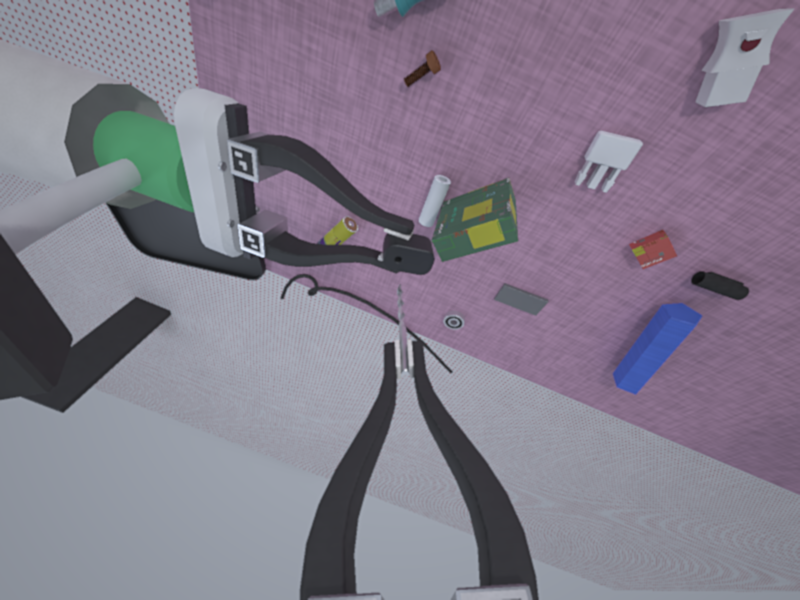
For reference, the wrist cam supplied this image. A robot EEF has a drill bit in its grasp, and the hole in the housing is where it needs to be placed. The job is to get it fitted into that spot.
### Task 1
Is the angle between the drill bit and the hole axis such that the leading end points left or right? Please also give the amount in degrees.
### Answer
0°
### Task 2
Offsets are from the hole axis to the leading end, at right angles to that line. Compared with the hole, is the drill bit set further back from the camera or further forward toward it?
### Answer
Further back
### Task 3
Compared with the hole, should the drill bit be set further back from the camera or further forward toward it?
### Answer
Further forward
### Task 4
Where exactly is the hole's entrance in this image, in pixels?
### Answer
(398, 259)
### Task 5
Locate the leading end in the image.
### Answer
(399, 286)
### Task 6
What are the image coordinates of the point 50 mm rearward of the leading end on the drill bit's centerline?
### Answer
(404, 357)
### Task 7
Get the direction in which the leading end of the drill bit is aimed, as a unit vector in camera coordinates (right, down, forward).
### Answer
[-0.04, -0.67, 0.75]
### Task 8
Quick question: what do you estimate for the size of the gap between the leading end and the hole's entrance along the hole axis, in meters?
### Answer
0.0019 m
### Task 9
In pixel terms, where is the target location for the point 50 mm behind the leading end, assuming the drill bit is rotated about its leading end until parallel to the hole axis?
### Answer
(404, 357)
